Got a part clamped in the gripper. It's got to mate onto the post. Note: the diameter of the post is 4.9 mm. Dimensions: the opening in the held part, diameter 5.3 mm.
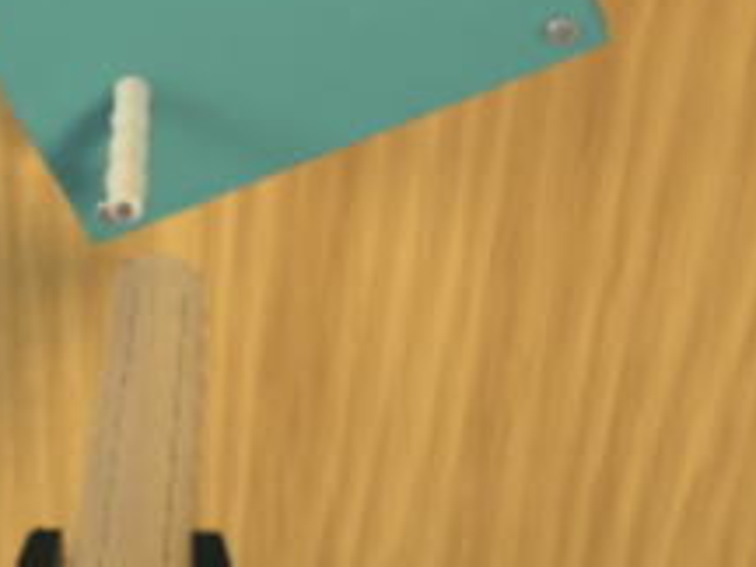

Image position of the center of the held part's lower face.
(161, 286)

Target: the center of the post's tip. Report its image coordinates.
(124, 210)

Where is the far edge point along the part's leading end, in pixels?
(159, 321)

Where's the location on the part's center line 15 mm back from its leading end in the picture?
(145, 437)

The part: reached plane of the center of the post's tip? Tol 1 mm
no

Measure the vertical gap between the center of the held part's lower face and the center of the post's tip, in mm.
11

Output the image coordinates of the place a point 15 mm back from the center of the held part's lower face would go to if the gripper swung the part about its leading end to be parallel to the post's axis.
(159, 428)

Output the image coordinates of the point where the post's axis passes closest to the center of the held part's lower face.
(119, 289)

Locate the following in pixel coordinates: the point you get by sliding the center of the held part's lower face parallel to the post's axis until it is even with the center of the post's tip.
(161, 207)

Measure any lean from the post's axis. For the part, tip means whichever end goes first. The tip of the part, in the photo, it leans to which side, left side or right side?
right

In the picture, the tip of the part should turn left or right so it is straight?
left

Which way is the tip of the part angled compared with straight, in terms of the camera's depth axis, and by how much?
Toward the camera, 5°

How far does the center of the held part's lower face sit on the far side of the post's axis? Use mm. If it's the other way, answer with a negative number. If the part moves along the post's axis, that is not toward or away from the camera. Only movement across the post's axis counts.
-1
